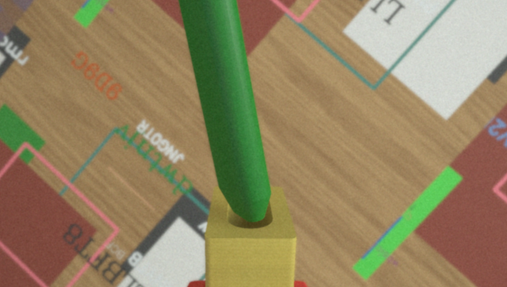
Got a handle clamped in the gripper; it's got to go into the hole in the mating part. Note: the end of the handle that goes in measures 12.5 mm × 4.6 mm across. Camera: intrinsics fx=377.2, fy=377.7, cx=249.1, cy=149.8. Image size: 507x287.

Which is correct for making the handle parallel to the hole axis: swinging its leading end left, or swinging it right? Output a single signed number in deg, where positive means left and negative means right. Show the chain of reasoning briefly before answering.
Leading end at (248, 213)
30 mm back along its center line: (207, 9)
If it were straight, that would be at (252, 4)
The difference has a component of 44.9 px left
At about 7.47 px/mm, that's 44.9 / 7.47 = 6.0 mm
Its back end leans asin(6.0 / 30) = 12° that way, so its leading end points right
=> 12
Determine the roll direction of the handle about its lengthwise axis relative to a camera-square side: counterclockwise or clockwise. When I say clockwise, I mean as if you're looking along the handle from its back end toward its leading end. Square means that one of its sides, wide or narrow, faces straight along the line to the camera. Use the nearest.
counterclockwise
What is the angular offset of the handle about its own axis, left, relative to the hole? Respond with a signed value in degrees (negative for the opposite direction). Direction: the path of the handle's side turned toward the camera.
-26
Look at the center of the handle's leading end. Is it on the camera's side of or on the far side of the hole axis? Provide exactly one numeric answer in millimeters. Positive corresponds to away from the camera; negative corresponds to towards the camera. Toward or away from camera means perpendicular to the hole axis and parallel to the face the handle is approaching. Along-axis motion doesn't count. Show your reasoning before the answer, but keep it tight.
Leading end at (248, 213), hole at (249, 208)
Gap along the axis ≈ 1.6 mm
Pushed straight in, it lands at (247, 223)
Its miss has a component of 15.1 px towards the camera
Scale that way ≈ 2.62 px/mm
Offset = 15.1 / 2.62 = 5.8 mm
=> -5.8
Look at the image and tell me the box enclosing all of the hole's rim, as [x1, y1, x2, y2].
[226, 191, 272, 228]
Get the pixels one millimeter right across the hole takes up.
5.9
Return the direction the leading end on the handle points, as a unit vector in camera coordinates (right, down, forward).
[0.18, 0.96, 0.23]
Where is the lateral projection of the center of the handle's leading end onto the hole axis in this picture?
(249, 199)
